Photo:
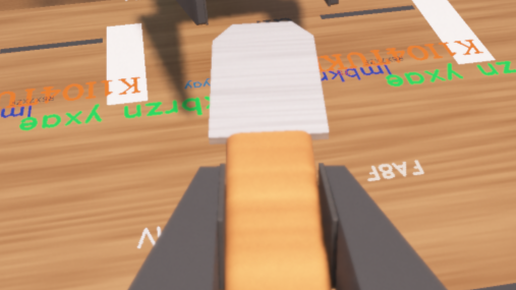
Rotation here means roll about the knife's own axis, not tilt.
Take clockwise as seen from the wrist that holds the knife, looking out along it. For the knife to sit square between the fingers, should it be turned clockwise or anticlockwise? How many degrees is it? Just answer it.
2.9 degrees clockwise
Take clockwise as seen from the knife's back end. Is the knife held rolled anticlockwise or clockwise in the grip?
anticlockwise
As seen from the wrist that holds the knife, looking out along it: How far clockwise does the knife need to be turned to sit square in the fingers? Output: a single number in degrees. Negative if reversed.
2.9
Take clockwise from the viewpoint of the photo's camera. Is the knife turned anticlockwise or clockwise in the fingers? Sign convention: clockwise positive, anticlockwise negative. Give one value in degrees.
-2.9
